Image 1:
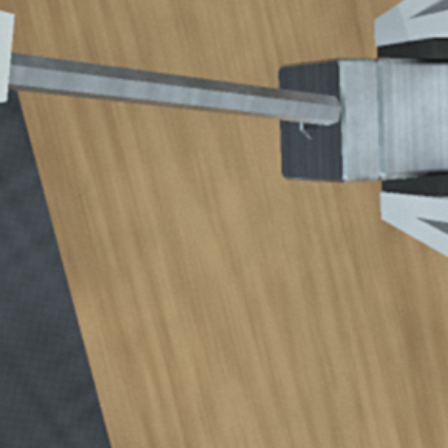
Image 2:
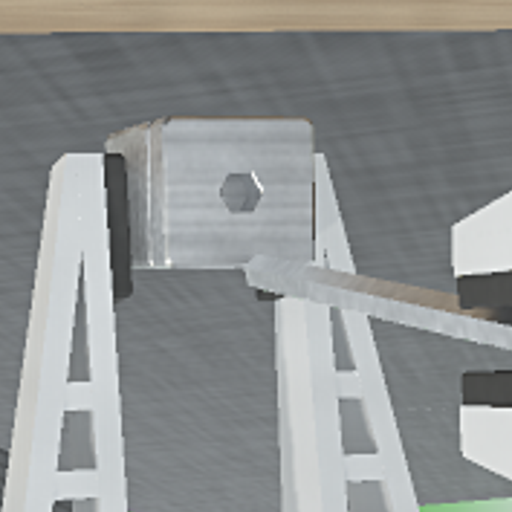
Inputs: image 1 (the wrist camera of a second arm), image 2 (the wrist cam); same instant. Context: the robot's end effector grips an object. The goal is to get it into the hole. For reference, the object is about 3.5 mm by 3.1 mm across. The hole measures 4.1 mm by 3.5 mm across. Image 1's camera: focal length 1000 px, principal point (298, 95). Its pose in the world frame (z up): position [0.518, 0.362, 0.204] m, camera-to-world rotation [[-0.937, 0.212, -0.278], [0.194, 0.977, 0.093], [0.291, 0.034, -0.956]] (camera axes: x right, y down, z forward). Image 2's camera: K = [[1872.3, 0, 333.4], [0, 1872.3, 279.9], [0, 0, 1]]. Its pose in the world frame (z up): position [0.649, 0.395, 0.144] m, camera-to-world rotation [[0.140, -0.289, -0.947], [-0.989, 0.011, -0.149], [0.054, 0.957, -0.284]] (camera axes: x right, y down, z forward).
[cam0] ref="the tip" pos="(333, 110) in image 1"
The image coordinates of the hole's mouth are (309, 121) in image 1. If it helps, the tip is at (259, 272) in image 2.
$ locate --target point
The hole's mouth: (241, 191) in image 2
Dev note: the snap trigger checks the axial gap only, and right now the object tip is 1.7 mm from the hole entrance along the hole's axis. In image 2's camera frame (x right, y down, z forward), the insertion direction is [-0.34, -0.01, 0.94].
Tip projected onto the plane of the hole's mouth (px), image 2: (254, 271)
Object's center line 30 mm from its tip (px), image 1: (105, 82)
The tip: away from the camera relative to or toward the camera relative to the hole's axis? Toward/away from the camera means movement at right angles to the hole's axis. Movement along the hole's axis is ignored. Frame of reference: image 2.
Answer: Away
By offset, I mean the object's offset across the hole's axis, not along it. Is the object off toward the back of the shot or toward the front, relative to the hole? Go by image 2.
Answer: Toward the back
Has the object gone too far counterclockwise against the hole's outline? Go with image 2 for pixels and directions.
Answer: No
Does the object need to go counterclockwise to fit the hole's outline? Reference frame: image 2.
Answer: Yes
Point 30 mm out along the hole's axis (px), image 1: (80, 128)
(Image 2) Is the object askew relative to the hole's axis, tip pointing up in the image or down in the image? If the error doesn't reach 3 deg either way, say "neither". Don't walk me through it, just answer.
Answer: Up
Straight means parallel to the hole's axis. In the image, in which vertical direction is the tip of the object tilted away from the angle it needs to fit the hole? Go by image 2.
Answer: Up
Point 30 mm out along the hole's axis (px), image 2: (353, 177)
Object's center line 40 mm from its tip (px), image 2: (479, 321)
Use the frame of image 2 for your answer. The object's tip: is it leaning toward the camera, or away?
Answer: toward
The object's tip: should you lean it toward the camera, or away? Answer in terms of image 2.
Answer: away
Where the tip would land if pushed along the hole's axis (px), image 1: (344, 110)
